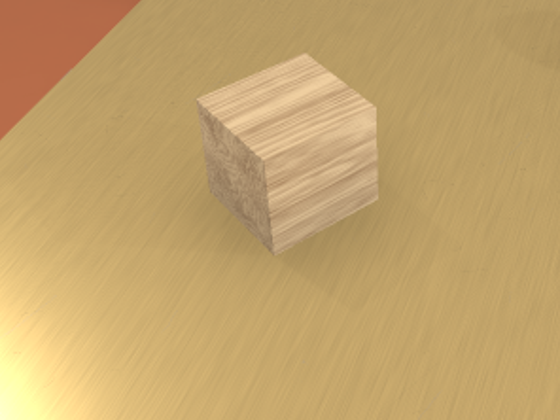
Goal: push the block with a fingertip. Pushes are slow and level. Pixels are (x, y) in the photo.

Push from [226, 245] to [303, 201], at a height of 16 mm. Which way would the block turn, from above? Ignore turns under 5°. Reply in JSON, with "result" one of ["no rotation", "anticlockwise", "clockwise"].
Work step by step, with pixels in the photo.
In the photo, it goes mostly right.
The center of mass is at [290, 150]. Projected to the push's height, it's at [291, 169].
The push's line passes below the center of mass.
Pushing right, below the center of mass, turns it counterclockwise.
Answer: {"result": "anticlockwise"}
